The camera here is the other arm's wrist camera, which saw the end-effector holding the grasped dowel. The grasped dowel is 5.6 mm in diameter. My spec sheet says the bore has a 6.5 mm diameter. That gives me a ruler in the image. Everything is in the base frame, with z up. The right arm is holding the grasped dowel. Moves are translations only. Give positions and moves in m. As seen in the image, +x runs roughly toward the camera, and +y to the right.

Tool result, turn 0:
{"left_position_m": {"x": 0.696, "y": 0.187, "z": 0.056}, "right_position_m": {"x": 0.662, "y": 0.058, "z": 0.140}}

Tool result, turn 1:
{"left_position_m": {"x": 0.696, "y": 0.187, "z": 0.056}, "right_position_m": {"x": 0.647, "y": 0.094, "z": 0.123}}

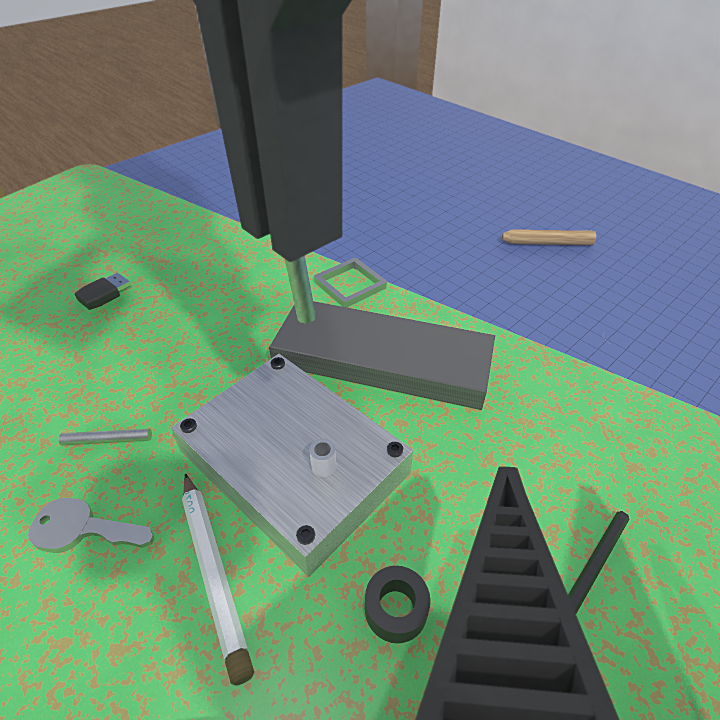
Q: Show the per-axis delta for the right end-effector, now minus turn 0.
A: {"x": -0.015, "y": 0.036, "z": -0.017}
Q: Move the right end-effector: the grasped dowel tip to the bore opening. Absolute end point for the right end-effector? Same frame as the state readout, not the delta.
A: {"x": 0.649, "y": 0.095, "z": 0.057}
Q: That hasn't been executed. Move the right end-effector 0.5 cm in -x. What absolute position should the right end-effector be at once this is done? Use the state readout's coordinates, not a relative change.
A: {"x": 0.642, "y": 0.094, "z": 0.123}
